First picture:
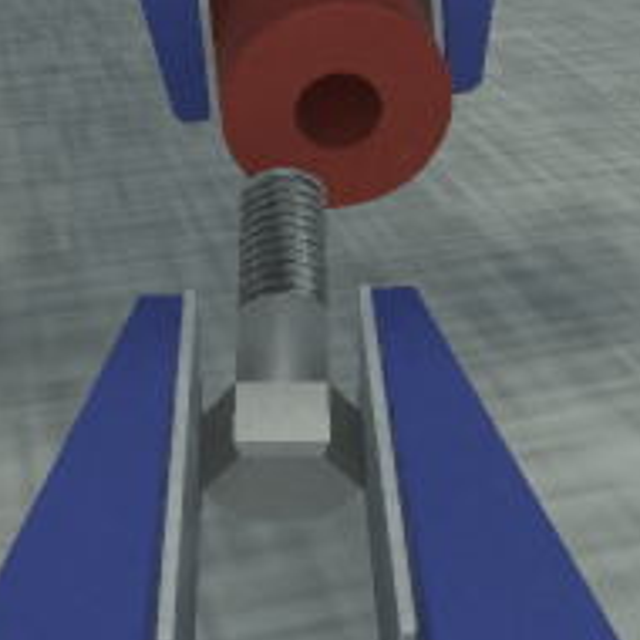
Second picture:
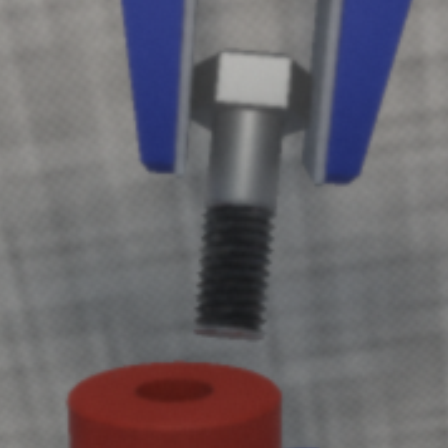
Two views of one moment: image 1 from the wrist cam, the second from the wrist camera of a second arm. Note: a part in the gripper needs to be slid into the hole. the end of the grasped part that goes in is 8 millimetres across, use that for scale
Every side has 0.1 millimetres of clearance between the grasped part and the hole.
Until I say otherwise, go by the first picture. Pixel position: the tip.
(283, 192)
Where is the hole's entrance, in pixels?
(338, 111)
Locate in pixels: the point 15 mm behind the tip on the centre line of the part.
(282, 331)
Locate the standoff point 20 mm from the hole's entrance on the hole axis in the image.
(371, 231)
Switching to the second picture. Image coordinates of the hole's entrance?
(174, 390)
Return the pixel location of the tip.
(228, 336)
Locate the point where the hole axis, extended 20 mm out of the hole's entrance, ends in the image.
(170, 195)
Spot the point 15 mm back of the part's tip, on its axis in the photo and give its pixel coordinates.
(241, 198)
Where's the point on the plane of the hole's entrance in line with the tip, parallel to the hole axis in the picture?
(228, 373)
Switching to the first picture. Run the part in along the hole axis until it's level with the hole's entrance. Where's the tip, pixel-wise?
(279, 169)
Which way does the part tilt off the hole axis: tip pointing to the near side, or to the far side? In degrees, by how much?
18° to the near side
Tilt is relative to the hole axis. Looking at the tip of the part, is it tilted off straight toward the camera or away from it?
Toward
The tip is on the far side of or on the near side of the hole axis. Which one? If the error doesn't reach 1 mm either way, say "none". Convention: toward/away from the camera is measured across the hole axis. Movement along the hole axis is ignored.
Far side
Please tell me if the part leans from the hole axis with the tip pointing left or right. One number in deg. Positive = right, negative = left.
9
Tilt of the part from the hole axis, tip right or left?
Right
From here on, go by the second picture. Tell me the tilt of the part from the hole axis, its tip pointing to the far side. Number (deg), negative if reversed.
-19
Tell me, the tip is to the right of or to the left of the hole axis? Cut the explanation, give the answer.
Right
